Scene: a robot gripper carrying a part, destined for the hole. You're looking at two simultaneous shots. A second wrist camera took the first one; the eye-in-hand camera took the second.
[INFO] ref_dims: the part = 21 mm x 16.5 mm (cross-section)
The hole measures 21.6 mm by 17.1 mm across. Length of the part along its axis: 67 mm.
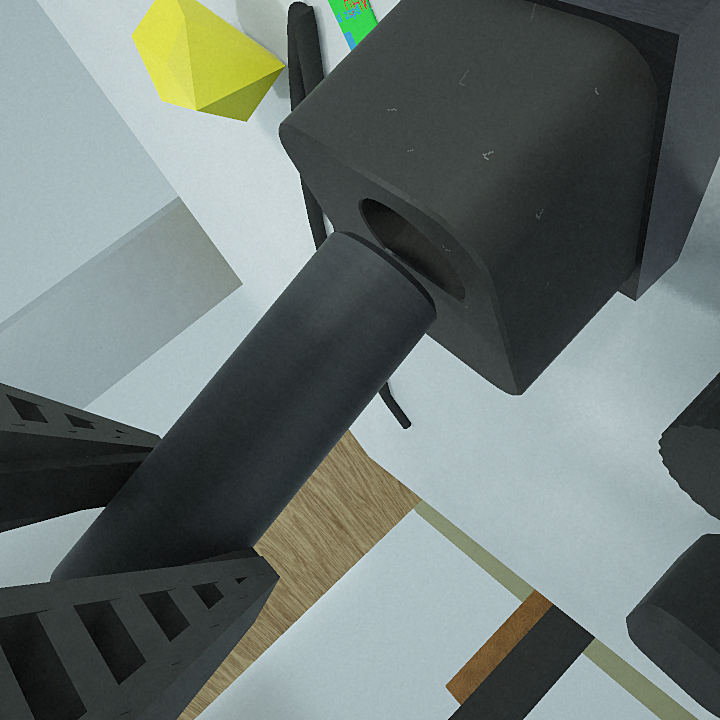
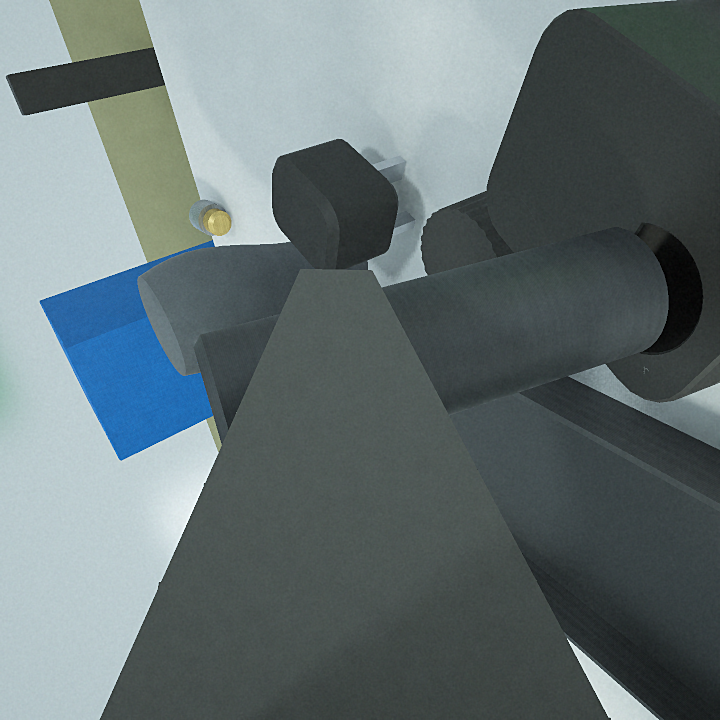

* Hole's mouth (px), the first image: (410, 252)
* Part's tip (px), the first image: (387, 272)
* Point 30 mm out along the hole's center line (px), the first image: (276, 394)
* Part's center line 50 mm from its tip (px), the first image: (181, 526)
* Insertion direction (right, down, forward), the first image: [0.69, -0.73, 0.05]
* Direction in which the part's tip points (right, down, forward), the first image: [0.63, -0.78, 0.05]
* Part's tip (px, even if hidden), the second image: (620, 289)
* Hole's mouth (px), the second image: (639, 290)
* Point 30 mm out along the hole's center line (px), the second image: (489, 335)
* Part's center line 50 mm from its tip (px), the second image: (331, 375)
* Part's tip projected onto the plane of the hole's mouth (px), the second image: (640, 283)
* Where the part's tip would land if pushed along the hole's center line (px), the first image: (407, 251)
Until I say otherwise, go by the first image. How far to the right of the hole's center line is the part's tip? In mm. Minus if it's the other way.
-0.5
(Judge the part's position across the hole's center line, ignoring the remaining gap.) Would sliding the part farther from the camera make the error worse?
Yes
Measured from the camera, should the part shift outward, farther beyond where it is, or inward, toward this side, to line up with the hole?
Inward
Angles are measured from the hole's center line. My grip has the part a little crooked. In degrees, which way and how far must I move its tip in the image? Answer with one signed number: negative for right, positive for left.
-4°
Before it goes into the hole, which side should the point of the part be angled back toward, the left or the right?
It should be angled back toward the right.
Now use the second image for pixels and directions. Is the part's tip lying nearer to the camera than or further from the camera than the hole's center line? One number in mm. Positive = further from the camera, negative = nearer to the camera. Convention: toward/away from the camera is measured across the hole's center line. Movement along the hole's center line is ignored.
-0.6
